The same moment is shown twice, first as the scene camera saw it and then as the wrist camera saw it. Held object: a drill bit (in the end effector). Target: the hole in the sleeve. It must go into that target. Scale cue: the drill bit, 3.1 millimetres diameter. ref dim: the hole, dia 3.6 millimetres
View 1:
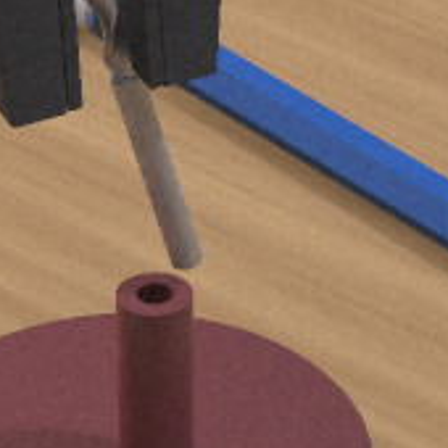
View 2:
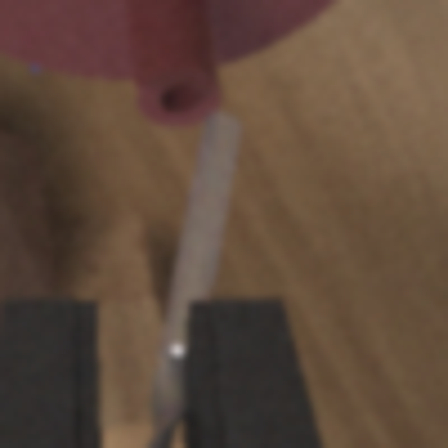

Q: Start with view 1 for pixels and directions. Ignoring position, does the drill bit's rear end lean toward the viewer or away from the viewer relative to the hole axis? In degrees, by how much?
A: Toward, 7 degrees

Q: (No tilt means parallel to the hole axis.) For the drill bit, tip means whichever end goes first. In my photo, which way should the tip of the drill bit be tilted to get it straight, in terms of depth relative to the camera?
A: Toward the camera

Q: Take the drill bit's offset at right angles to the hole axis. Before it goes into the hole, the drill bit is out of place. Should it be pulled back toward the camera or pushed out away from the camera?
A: Pulled back

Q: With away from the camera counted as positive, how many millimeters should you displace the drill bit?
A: -1.4 mm

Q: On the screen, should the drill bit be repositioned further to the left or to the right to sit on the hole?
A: It should be repositioned further to the left.

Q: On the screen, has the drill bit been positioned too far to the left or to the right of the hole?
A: It has been positioned too far to the right.

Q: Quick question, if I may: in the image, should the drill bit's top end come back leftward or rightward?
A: It should come back 14° rightward.

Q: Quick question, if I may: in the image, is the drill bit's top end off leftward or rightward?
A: It is off 14° leftward.
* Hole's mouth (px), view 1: (154, 293)
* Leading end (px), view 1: (187, 261)
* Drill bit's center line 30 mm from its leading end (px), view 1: (106, 17)
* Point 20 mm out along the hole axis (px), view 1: (152, 115)
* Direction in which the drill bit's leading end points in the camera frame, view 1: [0.23, 0.77, 0.59]
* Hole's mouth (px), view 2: (179, 99)
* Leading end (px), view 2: (223, 122)
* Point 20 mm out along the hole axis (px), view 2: (207, 296)
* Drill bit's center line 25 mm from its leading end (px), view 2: (175, 379)
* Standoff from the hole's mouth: 2.8 mm
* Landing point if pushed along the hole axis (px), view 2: (219, 98)
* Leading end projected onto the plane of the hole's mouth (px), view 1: (187, 285)

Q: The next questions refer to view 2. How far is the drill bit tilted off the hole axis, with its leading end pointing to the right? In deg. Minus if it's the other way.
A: +15

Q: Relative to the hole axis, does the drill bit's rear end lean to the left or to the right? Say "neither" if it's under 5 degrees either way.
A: Left
